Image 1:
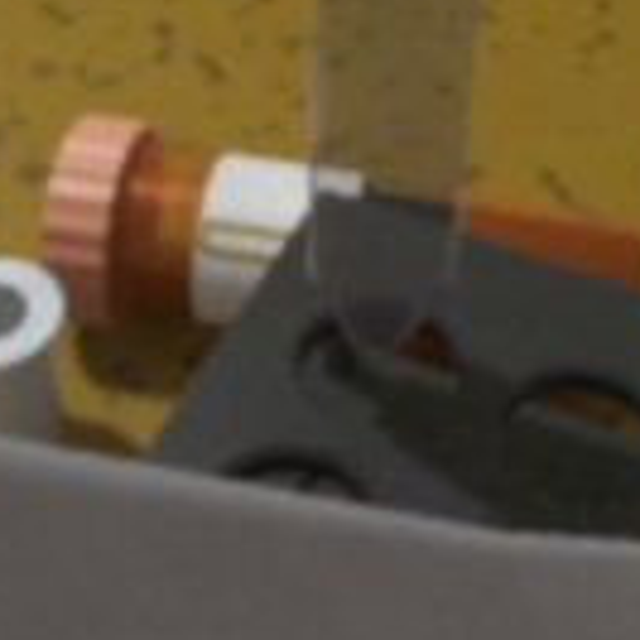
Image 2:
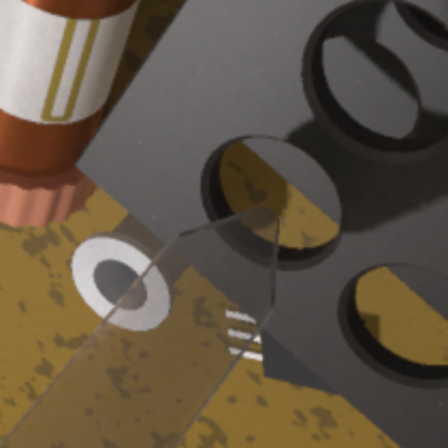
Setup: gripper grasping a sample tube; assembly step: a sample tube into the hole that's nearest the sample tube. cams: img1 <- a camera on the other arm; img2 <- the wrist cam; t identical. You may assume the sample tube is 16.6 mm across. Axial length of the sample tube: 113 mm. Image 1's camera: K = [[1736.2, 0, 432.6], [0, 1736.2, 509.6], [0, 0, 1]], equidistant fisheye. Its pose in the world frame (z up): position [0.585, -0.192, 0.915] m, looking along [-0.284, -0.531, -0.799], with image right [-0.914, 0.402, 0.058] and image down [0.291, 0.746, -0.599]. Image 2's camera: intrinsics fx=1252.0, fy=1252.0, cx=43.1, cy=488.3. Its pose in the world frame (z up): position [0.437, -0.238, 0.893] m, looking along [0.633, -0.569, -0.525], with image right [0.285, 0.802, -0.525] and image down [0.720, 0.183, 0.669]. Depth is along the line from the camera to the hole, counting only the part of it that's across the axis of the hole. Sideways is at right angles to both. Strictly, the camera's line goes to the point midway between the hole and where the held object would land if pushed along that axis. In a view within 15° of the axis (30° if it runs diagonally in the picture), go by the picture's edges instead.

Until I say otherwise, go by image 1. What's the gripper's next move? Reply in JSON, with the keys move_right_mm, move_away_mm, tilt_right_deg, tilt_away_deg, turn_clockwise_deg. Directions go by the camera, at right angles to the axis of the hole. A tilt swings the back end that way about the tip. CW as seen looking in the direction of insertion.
{"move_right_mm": 0.6, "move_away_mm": 0.6, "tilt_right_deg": 0, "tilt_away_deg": 0, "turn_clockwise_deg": 0}

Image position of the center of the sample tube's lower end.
[376, 351]

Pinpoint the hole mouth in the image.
[380, 361]

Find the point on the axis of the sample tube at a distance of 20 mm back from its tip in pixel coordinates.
[382, 229]

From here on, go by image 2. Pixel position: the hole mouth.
[270, 205]

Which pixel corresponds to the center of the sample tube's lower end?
[265, 219]

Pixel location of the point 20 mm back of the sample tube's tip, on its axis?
[197, 306]

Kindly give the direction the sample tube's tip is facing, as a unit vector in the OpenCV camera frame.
[0.53, -0.67, 0.53]

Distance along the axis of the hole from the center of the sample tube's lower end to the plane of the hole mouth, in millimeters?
2.4 mm

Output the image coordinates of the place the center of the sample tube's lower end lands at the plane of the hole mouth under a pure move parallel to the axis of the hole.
[273, 210]

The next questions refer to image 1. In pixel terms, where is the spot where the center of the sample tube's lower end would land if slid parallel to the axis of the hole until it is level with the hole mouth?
[375, 364]

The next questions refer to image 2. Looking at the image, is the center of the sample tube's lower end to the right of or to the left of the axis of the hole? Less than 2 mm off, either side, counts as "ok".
ok

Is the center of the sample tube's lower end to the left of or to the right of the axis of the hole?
right
